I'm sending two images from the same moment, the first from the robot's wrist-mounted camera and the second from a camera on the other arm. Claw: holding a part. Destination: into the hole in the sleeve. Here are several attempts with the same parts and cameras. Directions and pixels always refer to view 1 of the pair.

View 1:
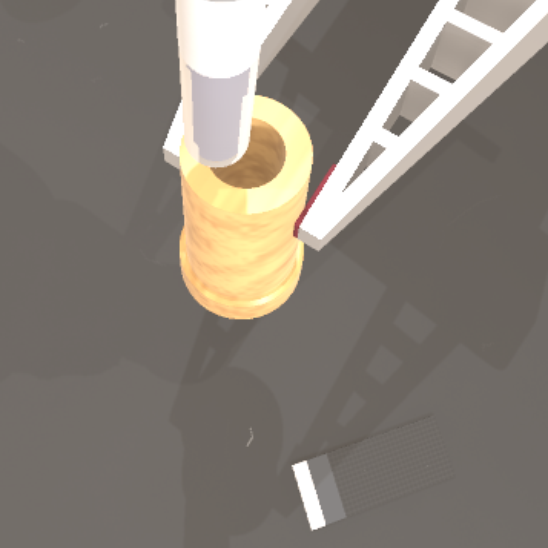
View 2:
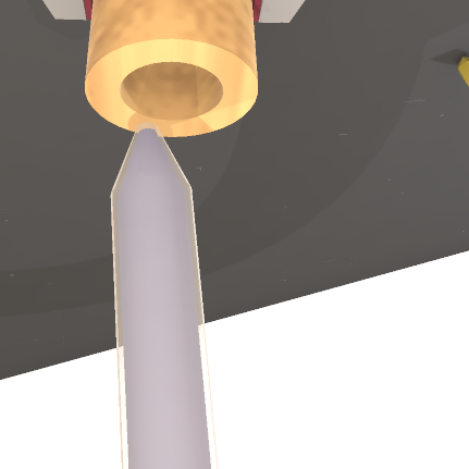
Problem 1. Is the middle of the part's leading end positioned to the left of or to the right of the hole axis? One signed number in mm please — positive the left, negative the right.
5.1
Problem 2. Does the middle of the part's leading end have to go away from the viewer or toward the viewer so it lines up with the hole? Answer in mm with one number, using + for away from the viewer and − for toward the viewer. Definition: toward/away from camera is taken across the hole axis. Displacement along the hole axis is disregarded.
2.0
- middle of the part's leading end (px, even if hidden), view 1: [216, 155]

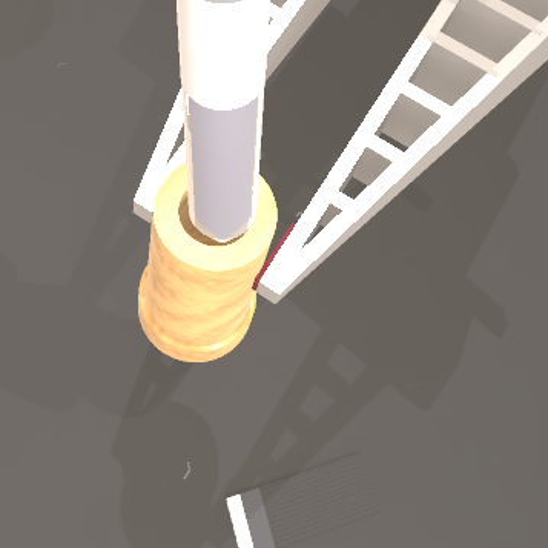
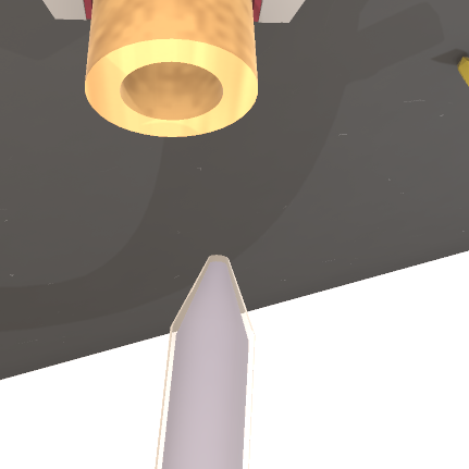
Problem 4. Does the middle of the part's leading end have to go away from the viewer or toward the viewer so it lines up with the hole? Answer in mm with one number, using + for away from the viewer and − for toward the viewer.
12.4
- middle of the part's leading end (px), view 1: [222, 235]

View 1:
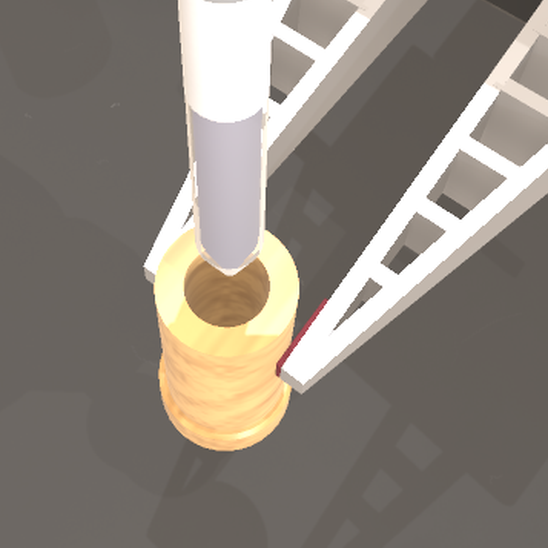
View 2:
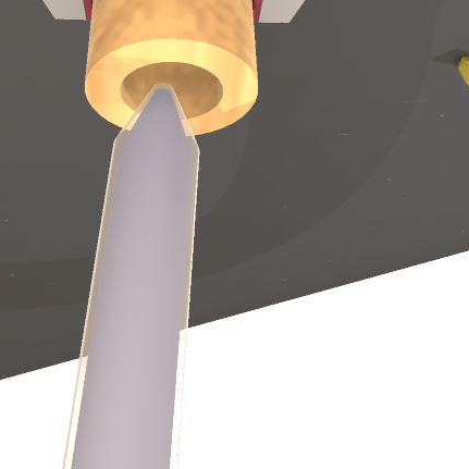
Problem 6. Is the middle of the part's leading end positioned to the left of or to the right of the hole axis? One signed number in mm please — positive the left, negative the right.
-0.5
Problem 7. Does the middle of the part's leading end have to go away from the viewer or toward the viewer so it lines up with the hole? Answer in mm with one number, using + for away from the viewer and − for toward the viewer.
-2.5
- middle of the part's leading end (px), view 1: [230, 268]

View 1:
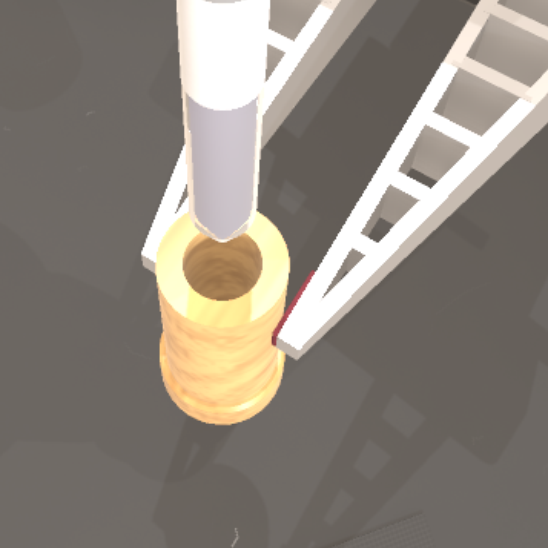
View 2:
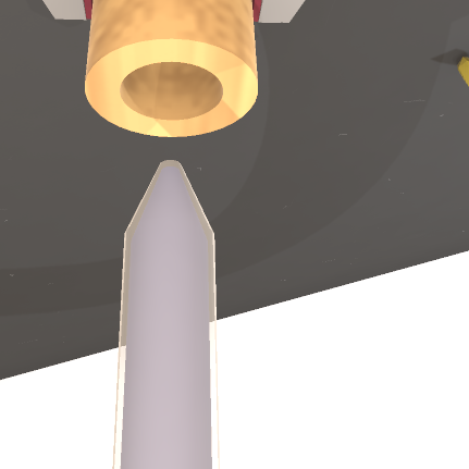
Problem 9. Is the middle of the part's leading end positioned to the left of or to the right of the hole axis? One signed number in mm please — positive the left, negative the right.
0.0
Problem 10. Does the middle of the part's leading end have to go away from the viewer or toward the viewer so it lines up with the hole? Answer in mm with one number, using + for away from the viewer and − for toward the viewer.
0.0
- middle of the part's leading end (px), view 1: [222, 235]

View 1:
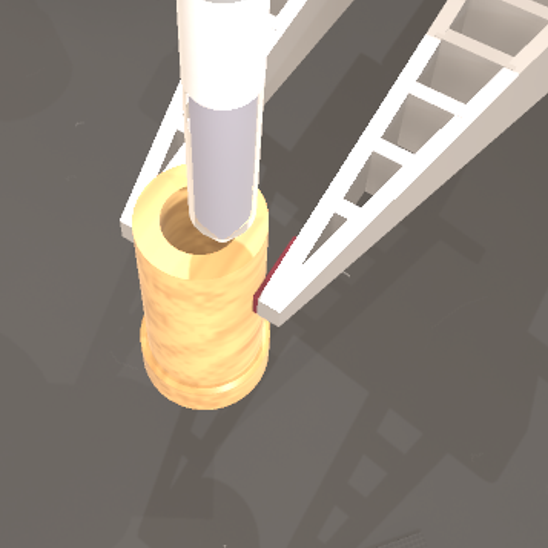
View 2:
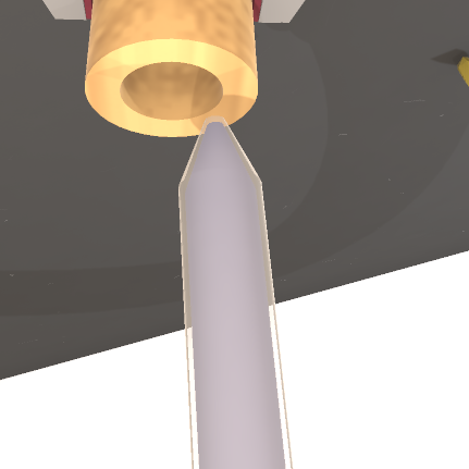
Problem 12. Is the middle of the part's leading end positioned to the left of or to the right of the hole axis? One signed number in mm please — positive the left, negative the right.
-3.6
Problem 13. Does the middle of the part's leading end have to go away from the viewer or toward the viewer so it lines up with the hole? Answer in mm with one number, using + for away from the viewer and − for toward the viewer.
5.0
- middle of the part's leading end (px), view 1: [222, 235]
